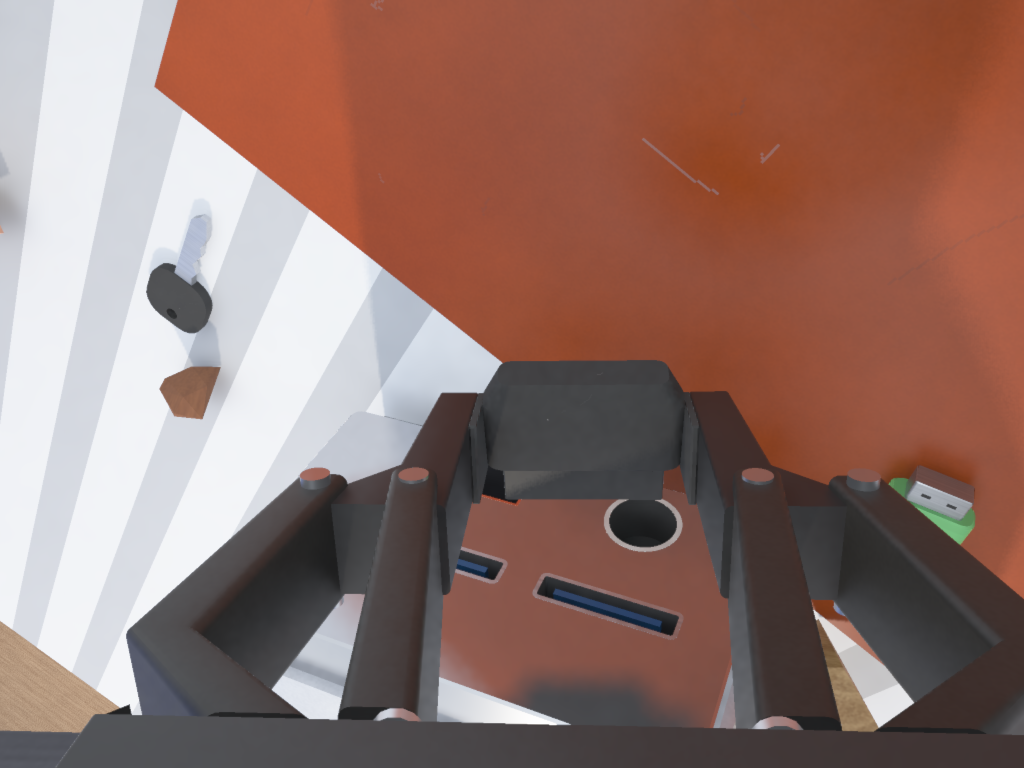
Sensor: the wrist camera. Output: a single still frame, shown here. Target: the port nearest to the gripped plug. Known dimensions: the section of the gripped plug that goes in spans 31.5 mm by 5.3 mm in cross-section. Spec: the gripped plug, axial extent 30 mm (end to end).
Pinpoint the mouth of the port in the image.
(606, 605)

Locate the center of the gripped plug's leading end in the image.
(583, 491)

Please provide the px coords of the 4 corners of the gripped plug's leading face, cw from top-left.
(507, 481), (660, 482), (662, 500), (505, 500)

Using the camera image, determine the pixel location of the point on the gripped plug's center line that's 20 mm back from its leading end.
(582, 415)

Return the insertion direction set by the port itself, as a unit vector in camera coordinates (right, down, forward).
[0.05, 0.79, 0.61]

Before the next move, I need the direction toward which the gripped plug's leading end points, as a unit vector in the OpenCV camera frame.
[0.05, 0.79, 0.61]

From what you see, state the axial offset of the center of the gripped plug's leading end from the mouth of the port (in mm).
34.1

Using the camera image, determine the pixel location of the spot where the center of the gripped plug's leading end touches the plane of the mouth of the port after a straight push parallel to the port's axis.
(583, 599)

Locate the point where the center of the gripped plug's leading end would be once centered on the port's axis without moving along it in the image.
(608, 496)

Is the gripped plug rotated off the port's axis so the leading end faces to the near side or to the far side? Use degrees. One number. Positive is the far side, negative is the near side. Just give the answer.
0

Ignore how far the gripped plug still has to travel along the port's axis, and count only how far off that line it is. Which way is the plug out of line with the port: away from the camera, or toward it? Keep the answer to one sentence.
It is out of line away from the camera.

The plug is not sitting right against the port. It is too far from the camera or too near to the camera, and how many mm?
Too far from the camera, by 1.5 mm.

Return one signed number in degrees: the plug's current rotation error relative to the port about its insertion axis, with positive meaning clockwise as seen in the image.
-20

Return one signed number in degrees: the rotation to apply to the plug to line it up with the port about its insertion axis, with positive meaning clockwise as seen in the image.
20

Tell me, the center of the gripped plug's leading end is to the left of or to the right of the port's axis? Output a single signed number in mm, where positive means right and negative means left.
-5.1

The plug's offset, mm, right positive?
-5.1 mm

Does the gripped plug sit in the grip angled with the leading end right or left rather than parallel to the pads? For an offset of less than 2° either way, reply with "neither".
neither
